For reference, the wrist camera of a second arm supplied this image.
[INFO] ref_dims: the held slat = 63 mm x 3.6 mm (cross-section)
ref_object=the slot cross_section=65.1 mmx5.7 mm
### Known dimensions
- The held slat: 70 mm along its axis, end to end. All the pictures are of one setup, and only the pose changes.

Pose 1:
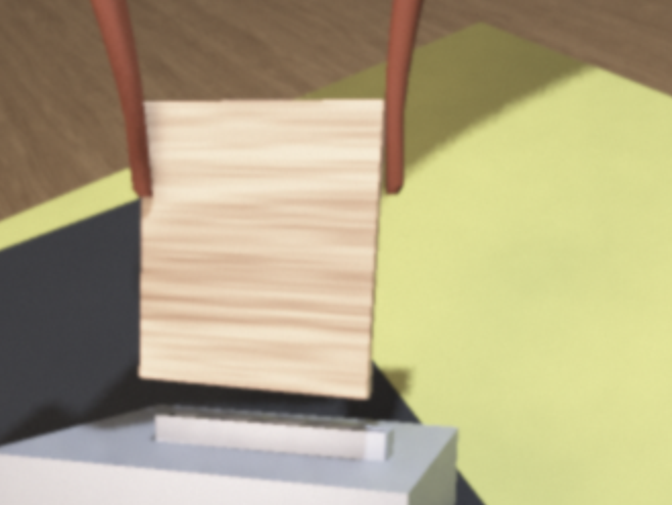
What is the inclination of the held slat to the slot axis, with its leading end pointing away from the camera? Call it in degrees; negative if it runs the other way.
0

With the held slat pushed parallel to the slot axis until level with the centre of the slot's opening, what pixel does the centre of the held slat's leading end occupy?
(251, 431)

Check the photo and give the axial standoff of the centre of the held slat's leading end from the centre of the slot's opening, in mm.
11.9

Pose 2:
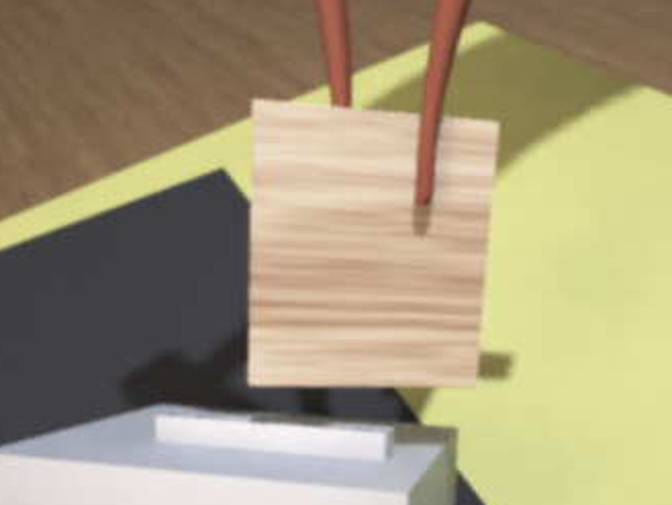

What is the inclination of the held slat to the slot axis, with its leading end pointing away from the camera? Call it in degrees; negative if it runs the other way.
4

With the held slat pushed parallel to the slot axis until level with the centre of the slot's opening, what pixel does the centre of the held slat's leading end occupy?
(363, 428)

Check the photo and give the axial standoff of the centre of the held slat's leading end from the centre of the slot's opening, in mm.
12.0

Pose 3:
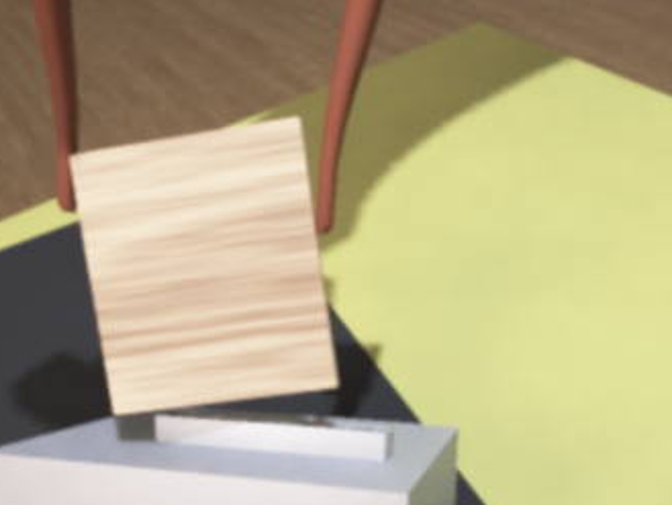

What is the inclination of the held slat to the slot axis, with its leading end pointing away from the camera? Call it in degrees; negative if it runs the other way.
-4

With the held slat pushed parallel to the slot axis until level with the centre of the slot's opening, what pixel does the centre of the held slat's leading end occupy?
(225, 423)

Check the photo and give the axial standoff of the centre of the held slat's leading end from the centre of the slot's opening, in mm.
6.4

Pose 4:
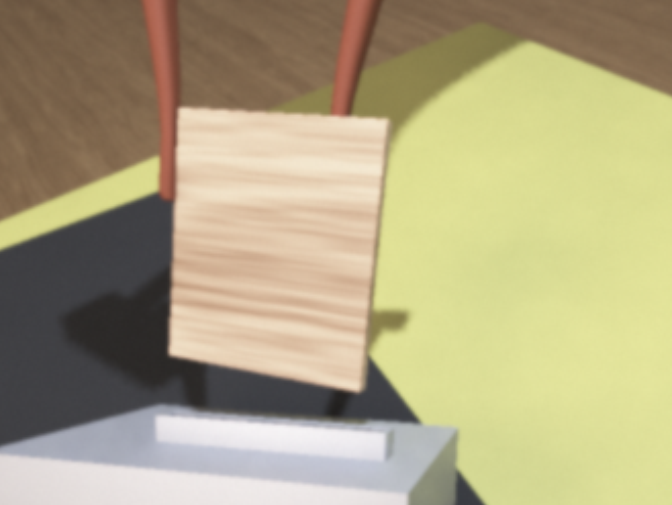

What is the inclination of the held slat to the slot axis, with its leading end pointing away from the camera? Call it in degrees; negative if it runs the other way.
6

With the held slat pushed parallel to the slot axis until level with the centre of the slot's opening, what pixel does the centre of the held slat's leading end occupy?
(262, 417)

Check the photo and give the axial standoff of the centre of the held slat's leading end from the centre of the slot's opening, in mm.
13.4

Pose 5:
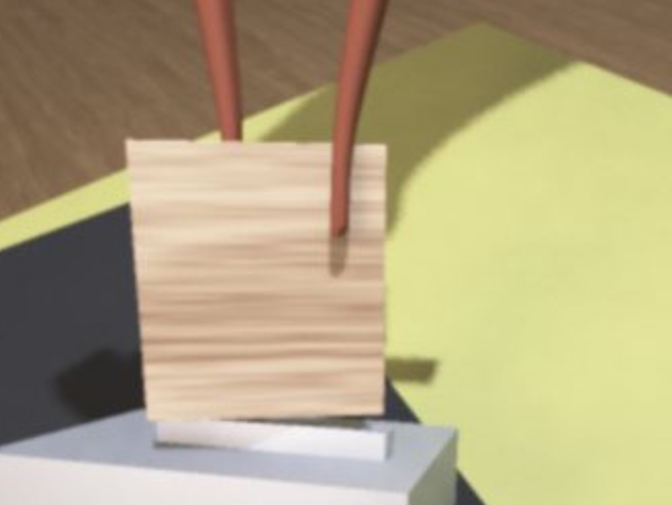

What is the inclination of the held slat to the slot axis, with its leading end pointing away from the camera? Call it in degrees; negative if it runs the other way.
6

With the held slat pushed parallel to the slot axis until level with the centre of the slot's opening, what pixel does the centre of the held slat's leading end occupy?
(268, 426)

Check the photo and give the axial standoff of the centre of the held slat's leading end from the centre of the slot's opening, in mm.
2.9

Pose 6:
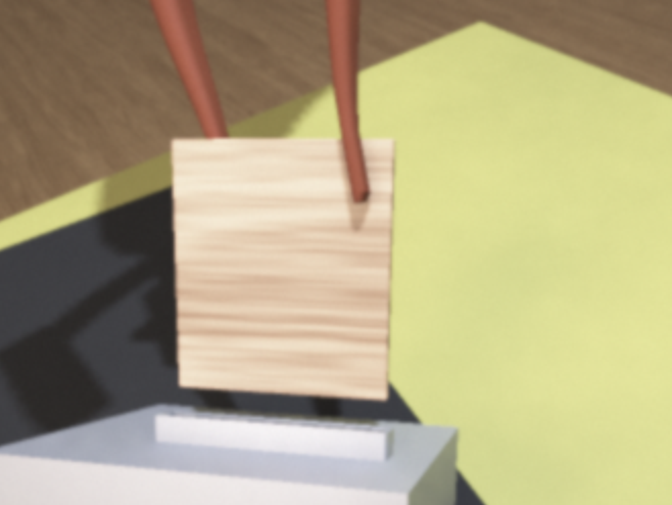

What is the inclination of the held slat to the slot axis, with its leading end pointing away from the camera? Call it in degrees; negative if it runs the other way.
3

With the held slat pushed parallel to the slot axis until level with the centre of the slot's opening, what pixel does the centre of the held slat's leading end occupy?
(281, 416)

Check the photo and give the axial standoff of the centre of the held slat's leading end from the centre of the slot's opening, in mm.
7.4

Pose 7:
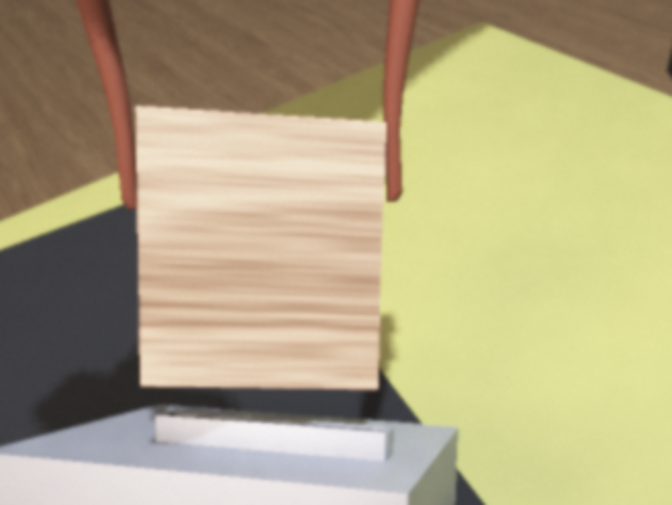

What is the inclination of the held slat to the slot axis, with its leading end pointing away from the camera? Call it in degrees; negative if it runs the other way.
0

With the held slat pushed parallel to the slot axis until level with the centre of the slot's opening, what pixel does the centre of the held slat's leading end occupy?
(261, 425)

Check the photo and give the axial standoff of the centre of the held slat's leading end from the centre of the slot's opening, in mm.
10.8
